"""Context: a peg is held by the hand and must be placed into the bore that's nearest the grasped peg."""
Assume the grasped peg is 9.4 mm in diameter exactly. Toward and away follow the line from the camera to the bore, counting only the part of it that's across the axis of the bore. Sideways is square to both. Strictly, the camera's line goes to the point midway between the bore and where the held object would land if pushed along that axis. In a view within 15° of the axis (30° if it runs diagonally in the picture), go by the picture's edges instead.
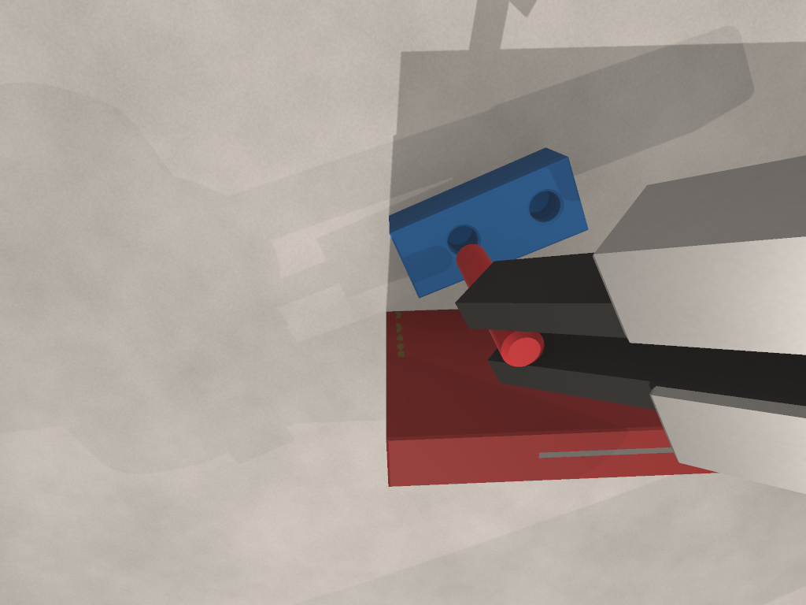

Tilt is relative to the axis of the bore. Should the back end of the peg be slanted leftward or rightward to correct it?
It should be slanted leftward.
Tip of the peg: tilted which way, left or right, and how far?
1.8° to the left
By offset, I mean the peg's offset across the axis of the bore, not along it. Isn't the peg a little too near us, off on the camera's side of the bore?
No
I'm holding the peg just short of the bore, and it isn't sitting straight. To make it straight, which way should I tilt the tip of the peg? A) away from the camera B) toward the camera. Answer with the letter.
A
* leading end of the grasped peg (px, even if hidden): (470, 257)
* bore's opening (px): (463, 241)
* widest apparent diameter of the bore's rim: 31 px
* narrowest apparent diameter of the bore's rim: 29 px
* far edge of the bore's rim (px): (469, 254)
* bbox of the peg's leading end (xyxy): [459, 246, 481, 267]
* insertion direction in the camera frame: [-0.03, -0.41, 0.91]
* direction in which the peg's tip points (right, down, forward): [-0.09, -0.45, 0.89]
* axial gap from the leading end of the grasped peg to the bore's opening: 7 mm
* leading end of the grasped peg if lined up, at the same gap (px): (466, 248)
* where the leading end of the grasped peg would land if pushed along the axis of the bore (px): (466, 249)
